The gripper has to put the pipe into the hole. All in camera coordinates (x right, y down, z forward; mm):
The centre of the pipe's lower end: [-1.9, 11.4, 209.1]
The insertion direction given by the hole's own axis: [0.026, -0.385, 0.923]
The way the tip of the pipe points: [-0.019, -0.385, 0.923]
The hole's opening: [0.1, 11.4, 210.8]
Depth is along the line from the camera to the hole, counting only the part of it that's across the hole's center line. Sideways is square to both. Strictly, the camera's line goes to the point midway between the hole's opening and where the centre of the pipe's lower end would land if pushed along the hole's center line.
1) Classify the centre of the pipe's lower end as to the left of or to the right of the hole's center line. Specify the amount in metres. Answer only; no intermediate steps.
left, 0.0020 m
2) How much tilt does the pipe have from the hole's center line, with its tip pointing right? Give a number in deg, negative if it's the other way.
-3
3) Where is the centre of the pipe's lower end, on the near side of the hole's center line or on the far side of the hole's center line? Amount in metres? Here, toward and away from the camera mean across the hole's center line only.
near side, 0.0006 m
